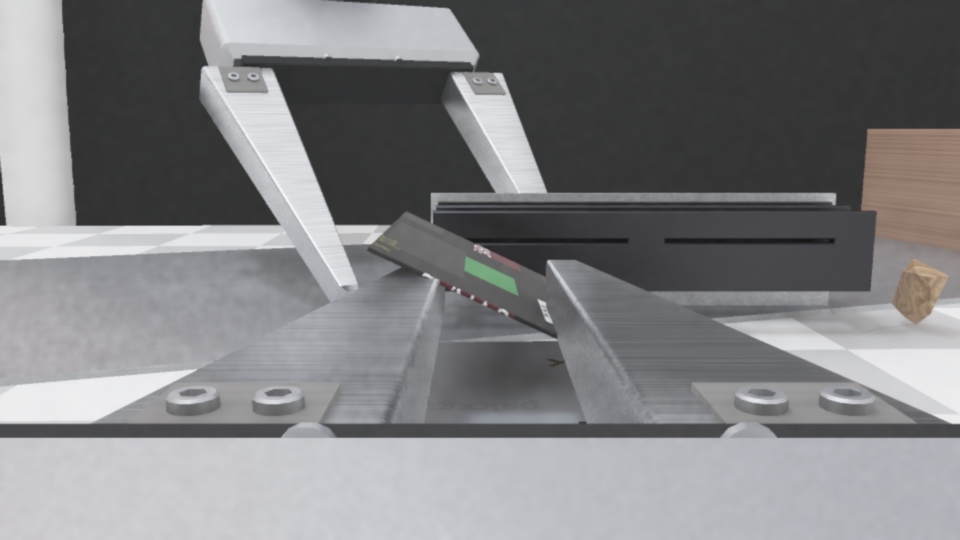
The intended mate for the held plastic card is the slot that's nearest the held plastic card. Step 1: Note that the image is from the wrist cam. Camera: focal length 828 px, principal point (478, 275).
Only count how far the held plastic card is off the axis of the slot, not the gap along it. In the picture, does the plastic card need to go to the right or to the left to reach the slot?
It needs to go to the right.

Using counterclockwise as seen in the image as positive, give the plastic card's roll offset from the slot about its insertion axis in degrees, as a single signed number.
-25

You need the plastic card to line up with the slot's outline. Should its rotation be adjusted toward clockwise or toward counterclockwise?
It should be adjusted toward counterclockwise.

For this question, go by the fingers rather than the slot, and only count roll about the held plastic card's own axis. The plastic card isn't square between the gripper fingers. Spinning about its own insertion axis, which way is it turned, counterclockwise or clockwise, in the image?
clockwise

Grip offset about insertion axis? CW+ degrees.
+25°
